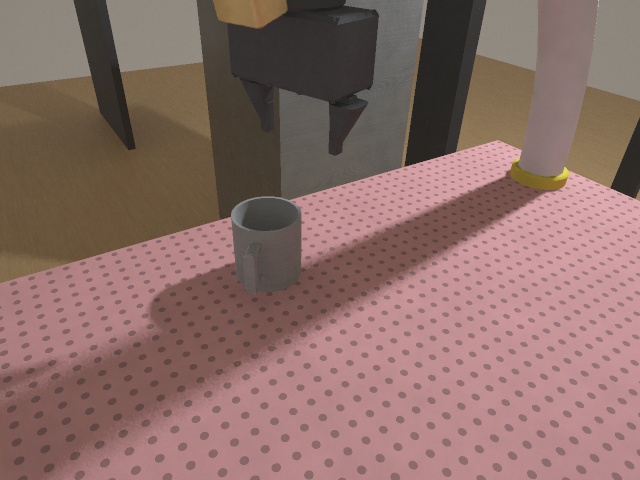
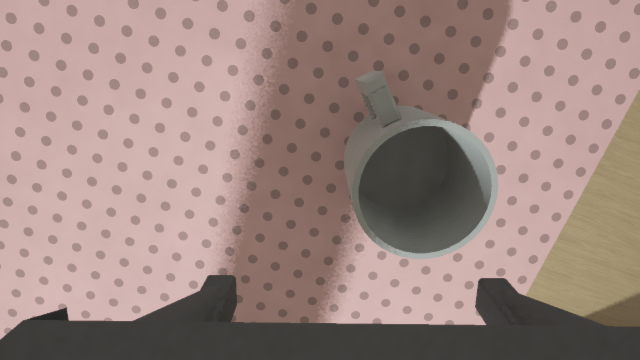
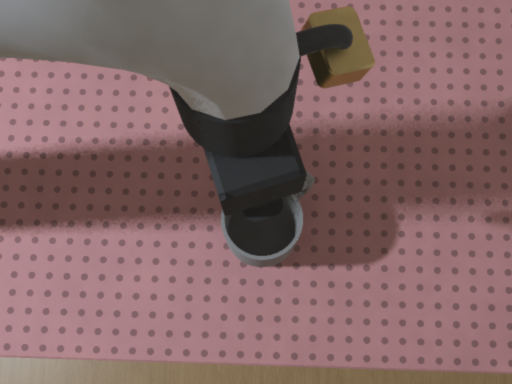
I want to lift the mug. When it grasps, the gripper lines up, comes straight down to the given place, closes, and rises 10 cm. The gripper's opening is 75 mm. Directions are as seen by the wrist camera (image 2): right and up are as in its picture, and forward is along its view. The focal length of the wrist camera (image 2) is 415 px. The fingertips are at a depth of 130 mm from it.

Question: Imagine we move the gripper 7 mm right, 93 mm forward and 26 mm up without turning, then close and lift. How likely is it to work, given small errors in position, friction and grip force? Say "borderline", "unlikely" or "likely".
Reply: borderline
